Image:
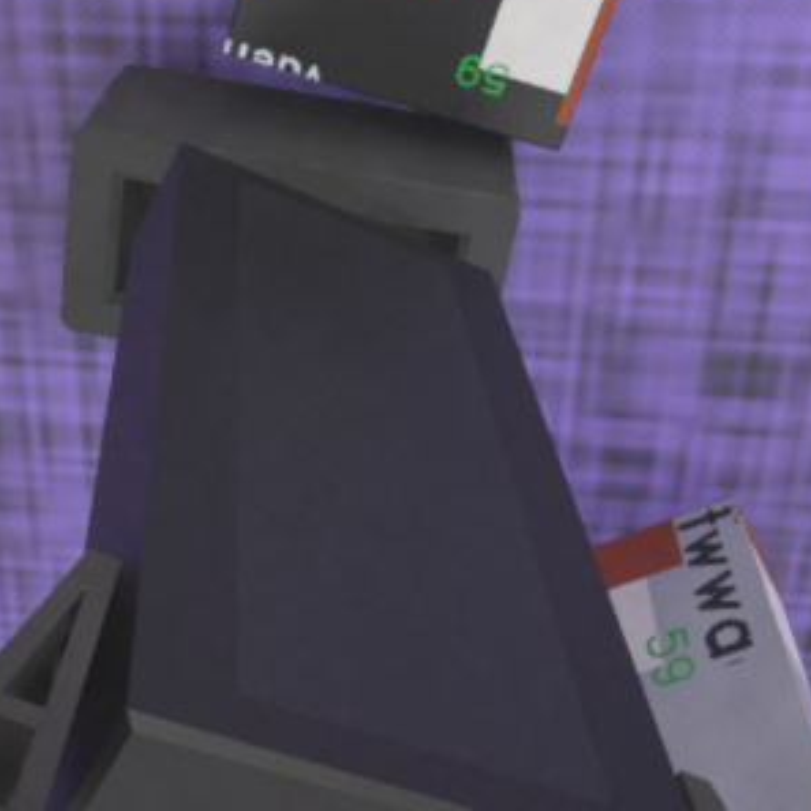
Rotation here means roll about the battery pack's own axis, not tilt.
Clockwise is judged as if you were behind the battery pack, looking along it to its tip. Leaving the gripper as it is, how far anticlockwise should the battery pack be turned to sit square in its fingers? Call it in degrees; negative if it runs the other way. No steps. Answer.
4
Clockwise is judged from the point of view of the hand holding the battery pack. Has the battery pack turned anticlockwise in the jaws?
no
